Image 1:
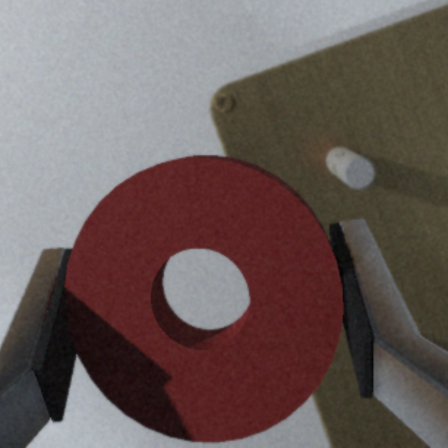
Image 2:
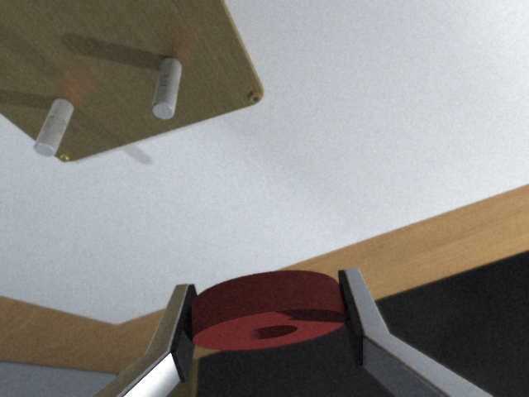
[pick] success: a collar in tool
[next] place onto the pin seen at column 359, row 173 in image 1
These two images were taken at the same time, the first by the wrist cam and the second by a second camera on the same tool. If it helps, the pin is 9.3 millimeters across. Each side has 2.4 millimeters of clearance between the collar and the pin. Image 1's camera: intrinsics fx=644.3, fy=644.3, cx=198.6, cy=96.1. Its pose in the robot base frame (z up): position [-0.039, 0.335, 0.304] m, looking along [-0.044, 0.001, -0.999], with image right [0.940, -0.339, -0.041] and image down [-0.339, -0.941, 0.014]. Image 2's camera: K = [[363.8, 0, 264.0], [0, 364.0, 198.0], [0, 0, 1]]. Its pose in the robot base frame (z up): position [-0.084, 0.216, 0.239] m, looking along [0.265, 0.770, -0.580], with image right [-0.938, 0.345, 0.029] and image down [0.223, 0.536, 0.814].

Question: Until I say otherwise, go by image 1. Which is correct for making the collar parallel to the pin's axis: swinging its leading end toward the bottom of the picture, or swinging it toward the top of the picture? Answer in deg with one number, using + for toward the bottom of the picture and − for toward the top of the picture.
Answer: -3

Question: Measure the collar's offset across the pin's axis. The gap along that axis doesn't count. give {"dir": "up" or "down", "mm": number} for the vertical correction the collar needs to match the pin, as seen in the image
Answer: {"dir": "up", "mm": 6}

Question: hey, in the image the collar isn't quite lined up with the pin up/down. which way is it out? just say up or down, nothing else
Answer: down

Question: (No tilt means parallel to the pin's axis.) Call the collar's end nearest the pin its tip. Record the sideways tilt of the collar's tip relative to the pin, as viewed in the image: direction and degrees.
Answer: Right, 6°
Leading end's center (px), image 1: (207, 283)
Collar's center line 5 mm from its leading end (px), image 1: (203, 291)
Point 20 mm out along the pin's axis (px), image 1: (376, 184)
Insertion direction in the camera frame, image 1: [0.04, -0.01, 1.00]
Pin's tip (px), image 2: (162, 111)
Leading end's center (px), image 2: (265, 298)
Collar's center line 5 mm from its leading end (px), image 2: (268, 316)
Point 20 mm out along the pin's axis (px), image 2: (155, 146)
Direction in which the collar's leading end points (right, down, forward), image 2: [-0.13, -0.84, 0.53]
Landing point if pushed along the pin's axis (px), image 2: (259, 97)
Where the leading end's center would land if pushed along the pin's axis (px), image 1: (216, 194)

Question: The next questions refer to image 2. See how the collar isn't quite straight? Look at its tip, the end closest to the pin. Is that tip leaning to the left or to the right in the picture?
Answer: Left

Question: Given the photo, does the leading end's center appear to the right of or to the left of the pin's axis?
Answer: Right

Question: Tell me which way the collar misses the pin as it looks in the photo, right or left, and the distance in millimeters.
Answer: Right, 39 millimeters
